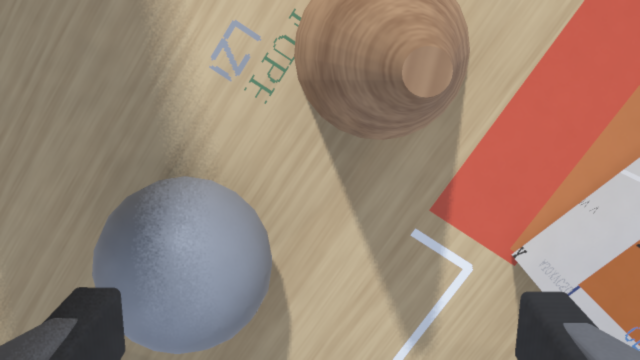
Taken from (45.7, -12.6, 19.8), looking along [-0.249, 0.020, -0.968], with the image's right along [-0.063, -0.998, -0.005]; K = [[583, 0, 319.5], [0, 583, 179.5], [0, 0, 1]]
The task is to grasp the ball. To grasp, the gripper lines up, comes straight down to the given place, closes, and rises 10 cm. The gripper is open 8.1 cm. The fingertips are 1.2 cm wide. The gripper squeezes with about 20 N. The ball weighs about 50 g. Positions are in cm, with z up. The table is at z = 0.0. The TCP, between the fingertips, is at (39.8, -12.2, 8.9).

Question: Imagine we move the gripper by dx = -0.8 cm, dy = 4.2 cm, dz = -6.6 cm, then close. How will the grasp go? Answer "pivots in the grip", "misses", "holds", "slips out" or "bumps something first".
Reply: holds
